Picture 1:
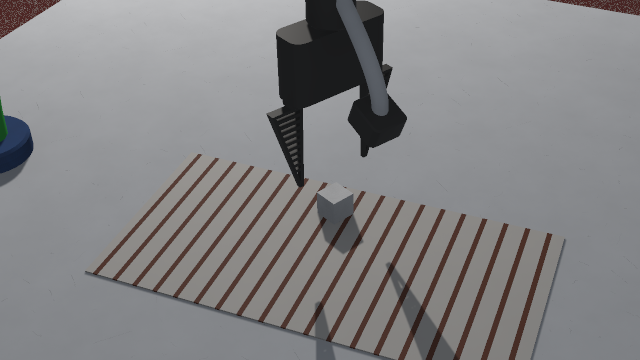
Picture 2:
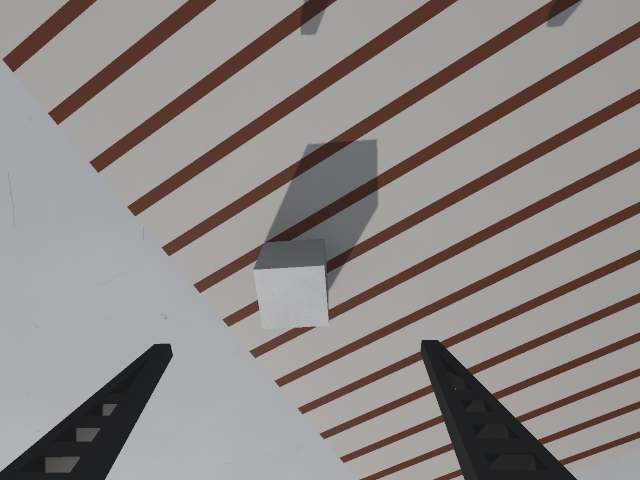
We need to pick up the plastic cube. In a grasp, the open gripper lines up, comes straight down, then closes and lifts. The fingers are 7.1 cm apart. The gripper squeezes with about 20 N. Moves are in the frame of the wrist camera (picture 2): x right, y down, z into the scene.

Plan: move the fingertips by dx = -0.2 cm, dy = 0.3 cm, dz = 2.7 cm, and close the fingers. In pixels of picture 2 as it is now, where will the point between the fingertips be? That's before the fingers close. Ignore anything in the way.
(294, 334)

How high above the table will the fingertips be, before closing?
3.0 cm

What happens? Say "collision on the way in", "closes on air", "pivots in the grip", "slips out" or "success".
closes on air

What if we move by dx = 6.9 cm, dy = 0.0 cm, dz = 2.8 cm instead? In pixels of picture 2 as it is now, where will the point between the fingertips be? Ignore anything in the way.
(491, 324)

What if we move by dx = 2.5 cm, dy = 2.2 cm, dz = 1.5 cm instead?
(374, 402)

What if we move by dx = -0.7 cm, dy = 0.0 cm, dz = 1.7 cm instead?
(276, 332)

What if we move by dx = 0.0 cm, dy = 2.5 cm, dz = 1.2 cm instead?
(297, 413)

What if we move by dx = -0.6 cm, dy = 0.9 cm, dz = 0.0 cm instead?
(272, 380)

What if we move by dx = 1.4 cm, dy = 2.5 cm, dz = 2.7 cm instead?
(340, 395)

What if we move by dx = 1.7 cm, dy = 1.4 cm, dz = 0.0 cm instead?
(356, 395)
